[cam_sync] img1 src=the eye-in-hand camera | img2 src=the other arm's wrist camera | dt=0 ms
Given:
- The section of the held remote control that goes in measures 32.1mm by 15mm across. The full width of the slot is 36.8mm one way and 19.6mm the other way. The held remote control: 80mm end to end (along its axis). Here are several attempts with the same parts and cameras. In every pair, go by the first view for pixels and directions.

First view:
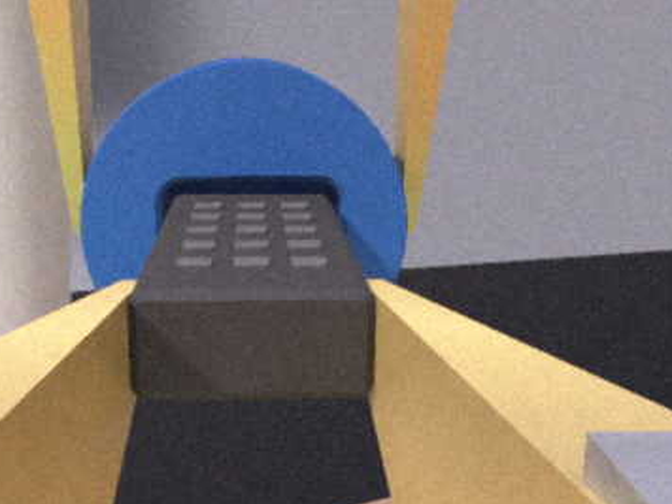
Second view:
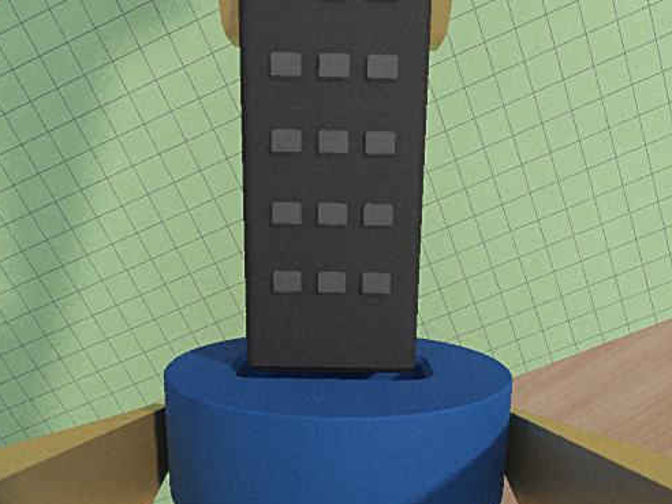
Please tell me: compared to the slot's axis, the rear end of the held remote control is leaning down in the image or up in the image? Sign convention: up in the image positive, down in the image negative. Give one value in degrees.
0.0
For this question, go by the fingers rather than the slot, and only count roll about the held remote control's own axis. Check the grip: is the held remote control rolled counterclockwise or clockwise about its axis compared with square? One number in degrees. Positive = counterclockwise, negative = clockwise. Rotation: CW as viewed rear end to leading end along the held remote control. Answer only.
0.0
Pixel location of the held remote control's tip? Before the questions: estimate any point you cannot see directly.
(251, 229)

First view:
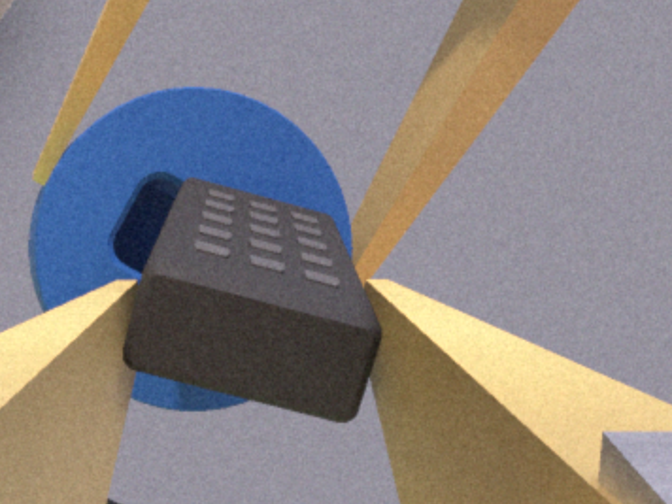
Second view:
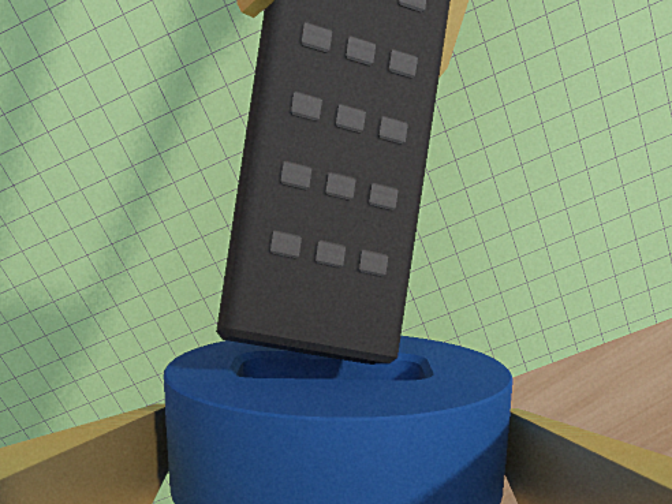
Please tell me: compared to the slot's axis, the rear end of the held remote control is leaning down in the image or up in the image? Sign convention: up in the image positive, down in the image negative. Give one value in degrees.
-11.0
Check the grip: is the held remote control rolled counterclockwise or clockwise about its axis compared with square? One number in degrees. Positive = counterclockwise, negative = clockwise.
-15.6
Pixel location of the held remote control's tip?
(251, 229)

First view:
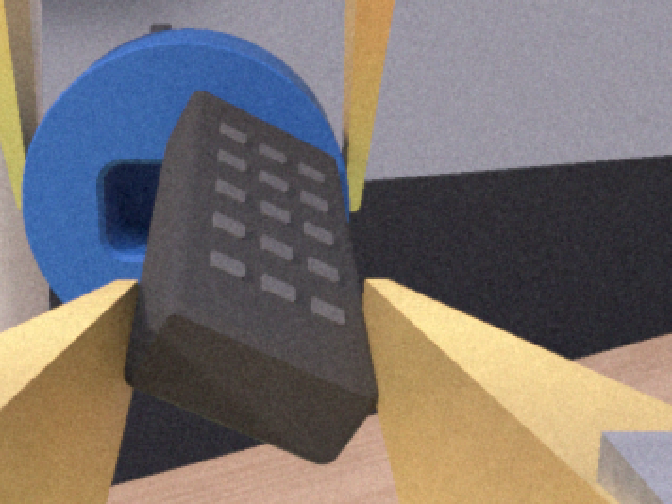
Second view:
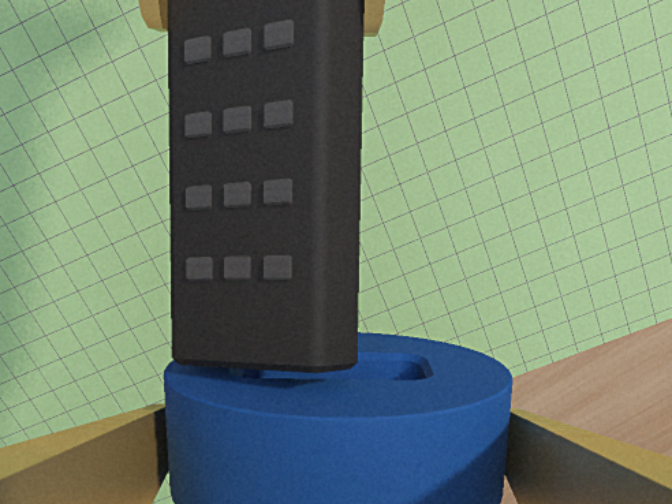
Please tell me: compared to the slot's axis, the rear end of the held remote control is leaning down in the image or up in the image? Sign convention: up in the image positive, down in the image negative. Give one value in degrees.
-10.0
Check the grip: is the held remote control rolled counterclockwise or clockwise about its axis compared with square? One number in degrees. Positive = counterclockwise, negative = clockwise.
-28.4
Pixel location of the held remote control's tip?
(252, 152)
